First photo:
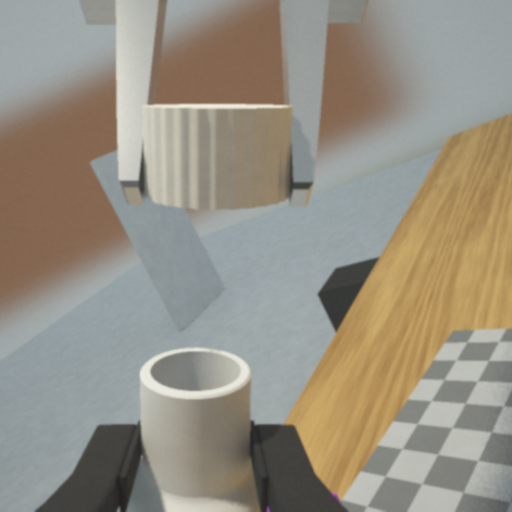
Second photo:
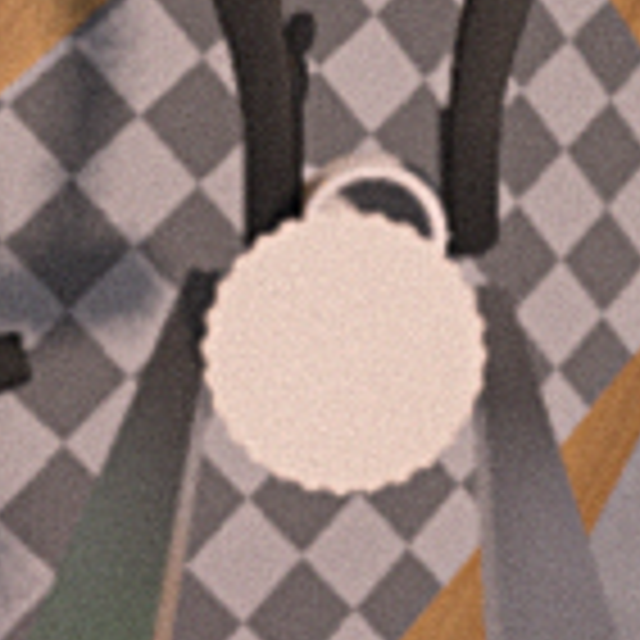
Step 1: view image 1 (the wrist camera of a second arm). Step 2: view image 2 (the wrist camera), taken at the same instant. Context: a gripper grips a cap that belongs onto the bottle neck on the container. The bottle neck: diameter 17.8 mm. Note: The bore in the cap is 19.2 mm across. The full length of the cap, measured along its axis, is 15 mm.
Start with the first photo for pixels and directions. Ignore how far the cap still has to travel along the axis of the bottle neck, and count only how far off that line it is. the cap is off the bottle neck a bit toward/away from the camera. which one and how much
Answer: away, 11.8 mm
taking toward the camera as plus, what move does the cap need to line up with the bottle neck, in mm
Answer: +11.8 mm
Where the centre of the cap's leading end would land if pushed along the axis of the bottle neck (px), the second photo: x=344, y=332
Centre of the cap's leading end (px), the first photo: x=216, y=194
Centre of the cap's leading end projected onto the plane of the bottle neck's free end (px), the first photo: x=216, y=340
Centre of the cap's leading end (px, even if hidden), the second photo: x=344, y=350
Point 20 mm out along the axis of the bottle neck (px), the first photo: x=195, y=247
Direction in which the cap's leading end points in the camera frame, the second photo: [-0.02, 0.07, 1.00]
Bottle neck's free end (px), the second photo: x=373, y=236
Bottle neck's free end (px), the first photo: x=195, y=369
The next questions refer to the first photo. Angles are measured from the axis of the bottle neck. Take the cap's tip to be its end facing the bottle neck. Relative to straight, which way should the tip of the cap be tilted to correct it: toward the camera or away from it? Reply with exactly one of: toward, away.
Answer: toward
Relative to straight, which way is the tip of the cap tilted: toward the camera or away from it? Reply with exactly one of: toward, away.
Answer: away
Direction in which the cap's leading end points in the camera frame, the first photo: [0.00, 0.97, 0.23]
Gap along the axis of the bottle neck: 27.0 mm
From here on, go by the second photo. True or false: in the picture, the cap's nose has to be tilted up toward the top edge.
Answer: True
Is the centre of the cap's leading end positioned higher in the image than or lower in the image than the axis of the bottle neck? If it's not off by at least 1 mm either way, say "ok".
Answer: Lower
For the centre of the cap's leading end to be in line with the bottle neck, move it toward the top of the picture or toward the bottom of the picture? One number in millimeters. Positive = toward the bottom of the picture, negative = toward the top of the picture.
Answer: -11.8
